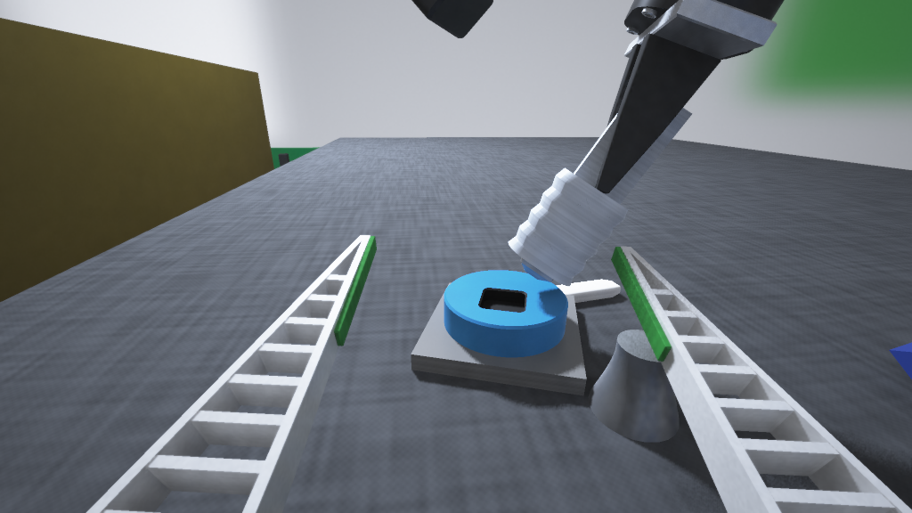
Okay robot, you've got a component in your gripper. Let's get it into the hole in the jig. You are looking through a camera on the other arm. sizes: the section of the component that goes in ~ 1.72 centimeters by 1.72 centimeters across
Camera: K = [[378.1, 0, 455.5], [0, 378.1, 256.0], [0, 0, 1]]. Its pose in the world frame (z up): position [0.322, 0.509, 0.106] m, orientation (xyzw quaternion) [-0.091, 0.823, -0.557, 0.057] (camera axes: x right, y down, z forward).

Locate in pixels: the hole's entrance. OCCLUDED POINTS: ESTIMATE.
[503, 299]
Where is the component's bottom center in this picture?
[531, 273]
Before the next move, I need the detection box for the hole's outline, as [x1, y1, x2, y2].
[479, 287, 525, 312]
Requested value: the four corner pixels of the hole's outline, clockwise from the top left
[485, 287], [525, 292], [523, 312], [479, 307]
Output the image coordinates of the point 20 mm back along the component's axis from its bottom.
[556, 240]
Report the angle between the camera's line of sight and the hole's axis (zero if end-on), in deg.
62
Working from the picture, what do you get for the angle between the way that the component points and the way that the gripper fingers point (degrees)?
12
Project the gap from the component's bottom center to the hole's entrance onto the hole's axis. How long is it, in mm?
8 mm
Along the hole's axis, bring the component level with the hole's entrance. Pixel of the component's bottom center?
[530, 288]
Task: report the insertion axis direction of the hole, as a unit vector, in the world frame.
[0.00, 0.00, -1.00]
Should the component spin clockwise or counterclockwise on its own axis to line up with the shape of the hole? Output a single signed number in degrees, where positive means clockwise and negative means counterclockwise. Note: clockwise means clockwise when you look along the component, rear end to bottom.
-2
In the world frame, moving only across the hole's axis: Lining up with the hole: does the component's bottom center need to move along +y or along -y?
+y
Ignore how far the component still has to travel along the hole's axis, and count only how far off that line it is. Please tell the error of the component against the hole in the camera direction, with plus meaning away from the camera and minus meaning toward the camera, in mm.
+14 mm
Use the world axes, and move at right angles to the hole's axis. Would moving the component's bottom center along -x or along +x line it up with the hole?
+x
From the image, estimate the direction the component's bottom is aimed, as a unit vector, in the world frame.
[0.51, 0.10, -0.86]
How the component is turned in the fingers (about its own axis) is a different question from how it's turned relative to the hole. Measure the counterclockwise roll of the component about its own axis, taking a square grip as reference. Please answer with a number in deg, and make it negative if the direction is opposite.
-2
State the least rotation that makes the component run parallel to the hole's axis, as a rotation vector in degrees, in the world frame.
[-6, 31, 0]
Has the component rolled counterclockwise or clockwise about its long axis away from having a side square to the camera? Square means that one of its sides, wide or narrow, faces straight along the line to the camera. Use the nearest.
Counterclockwise
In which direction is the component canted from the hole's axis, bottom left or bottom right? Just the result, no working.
Left
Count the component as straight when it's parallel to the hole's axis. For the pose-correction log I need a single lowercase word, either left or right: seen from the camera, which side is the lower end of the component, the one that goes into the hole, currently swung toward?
left
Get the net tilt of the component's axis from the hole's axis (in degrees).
31
